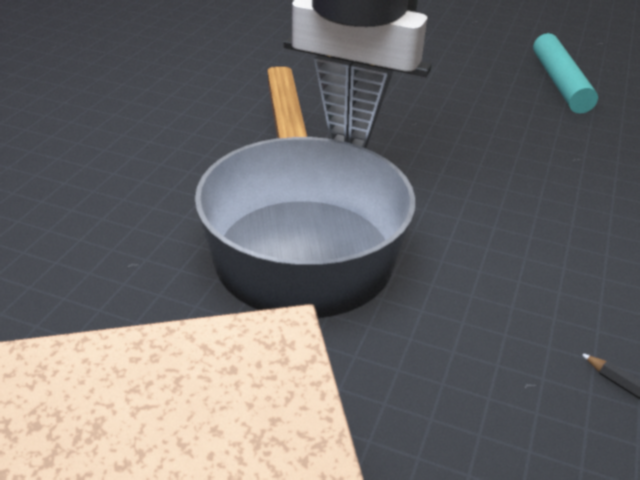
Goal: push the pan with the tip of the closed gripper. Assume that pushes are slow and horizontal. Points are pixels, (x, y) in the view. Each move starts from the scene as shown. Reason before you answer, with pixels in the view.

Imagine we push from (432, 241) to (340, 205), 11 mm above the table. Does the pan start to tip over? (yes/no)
Center of mass: (303, 226)
The push is 11 mm up, and the edge of the base is 65 mm past the center of mass.
Tipping takes table friction over about 5.9, and most tables have less.
Answer: no

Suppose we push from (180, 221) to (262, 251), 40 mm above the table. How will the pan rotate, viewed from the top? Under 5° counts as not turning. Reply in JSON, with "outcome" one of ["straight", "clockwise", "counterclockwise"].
Center of mass: (303, 226)
Looking along the push, its line passes 60 mm right of the center of mass.
Pushing on the right turns it counterclockwise.
Answer: {"outcome": "counterclockwise"}

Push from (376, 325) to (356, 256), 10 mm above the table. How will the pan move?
Center of mass: (303, 226)
Looking along the push, its line passes 36 mm right of the center of mass.
Pushing on the right turns it counterclockwise.
Answer: It slides, and turns counterclockwise by about 20° (seen from above).

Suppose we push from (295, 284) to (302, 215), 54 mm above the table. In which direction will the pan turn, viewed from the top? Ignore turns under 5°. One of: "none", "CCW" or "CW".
Center of mass: (303, 226)
The line of the push goes through the center of mass.
That leaves almost no lever to turn it.
Answer: none

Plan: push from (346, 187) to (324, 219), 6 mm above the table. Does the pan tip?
Center of mass: (303, 226)
The push is 6 mm up, and the edge of the base is 75 mm past the center of mass.
Tipping takes table friction over about 12.5, and most tables have less.
Answer: No

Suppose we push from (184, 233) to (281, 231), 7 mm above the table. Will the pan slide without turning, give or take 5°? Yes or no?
Center of mass: (303, 226)
Looking along the push, its line passes 12 mm left of the center of mass.
Pushing on the left turns it clockwise.
Answer: No

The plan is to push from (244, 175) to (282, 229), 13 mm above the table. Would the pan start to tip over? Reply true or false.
Center of mass: (303, 226)
The push is 13 mm up, and the edge of the base is 76 mm past the center of mass.
Tipping takes table friction over about 5.8, and most tables have less.
Answer: false
